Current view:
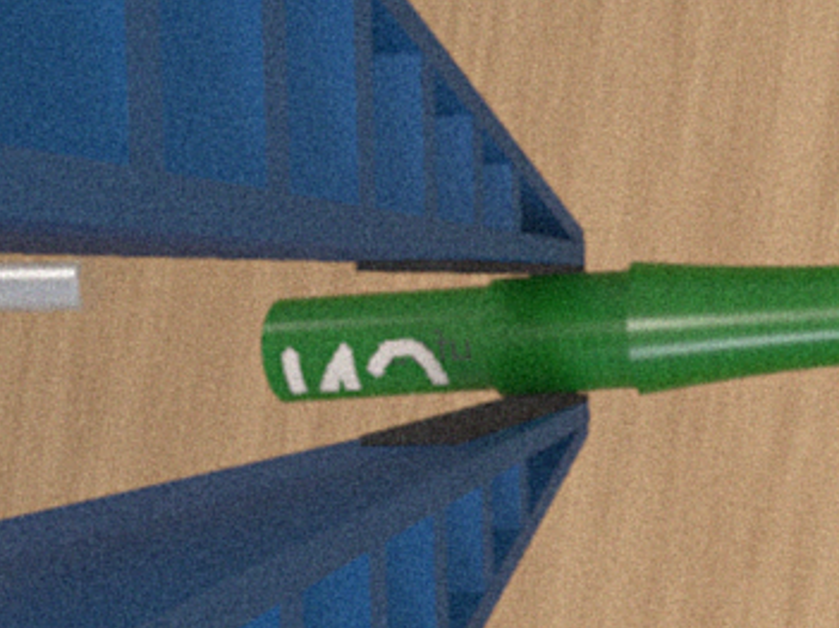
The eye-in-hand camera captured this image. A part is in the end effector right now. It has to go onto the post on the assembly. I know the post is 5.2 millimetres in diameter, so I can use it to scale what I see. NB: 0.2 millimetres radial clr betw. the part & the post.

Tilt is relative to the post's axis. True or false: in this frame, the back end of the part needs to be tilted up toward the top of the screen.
False
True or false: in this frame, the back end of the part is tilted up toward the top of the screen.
True
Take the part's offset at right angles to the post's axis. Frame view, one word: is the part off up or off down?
down
